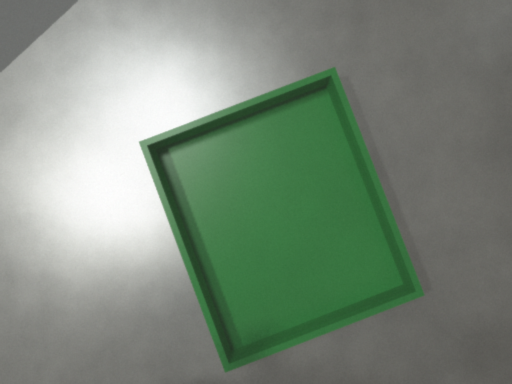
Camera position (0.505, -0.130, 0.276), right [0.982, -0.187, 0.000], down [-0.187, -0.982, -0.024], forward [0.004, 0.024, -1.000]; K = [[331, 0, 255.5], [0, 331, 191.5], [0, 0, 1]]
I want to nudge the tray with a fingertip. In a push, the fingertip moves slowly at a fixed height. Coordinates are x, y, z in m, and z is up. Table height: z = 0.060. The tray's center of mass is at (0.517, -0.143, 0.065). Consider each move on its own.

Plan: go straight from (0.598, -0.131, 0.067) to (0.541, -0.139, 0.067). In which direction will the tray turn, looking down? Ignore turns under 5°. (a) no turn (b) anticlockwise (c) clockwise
a

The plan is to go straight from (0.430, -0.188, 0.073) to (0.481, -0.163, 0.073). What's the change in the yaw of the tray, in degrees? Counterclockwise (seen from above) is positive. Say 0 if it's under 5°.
0
